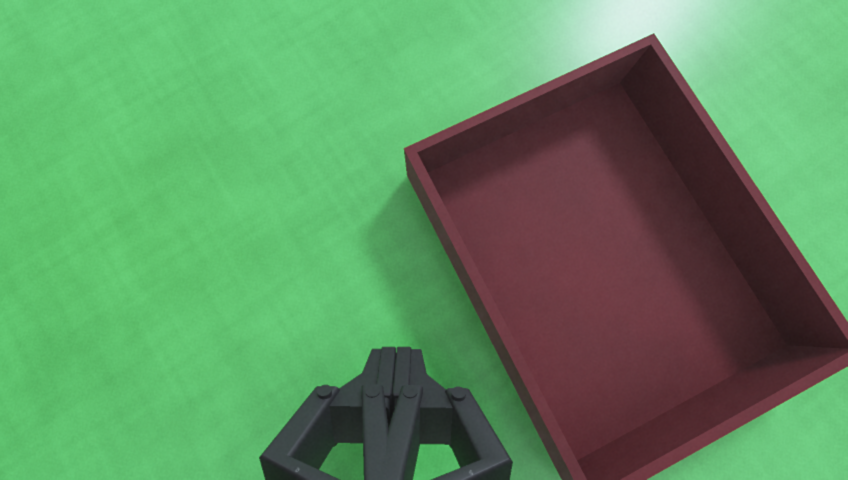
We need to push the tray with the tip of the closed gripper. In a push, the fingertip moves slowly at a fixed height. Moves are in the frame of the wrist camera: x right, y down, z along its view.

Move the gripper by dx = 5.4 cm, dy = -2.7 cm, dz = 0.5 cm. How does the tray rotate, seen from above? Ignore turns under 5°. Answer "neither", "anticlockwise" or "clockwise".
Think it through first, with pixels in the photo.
The push goes from (397, 366) to (538, 290).
In the photo, it goes mostly right.
The center of mass is at (601, 255). Projected to the push's height, it's at (618, 248).
The push's line passes through the center of mass.
Pushing right, through the center of mass, slides it with almost no turn.
Answer: neither
